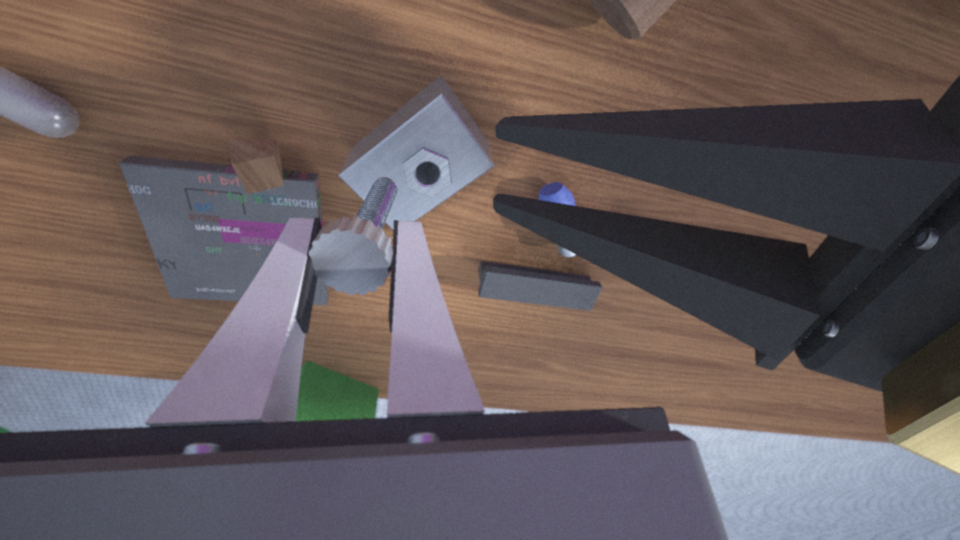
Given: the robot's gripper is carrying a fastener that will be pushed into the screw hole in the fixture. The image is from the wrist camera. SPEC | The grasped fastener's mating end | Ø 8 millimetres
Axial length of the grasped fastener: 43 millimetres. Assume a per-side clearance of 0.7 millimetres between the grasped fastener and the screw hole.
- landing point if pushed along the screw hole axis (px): [391, 160]

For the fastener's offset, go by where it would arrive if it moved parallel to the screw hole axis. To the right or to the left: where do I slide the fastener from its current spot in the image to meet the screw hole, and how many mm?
To the right, 13.8 mm

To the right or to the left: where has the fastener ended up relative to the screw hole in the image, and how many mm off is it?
To the left, 13.8 mm
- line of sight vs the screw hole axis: 23.2°
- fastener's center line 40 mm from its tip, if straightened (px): [369, 257]
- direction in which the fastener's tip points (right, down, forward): [0.01, -0.59, 0.81]
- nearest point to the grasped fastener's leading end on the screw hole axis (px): [426, 202]
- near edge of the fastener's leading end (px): [386, 176]
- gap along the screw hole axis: 23.5 mm
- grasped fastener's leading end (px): [385, 187]
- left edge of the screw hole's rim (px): [415, 172]

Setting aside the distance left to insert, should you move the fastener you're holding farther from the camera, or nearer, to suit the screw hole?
Farther
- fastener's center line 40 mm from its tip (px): [353, 257]

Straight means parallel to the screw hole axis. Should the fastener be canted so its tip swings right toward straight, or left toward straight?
Left
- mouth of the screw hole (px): [427, 174]
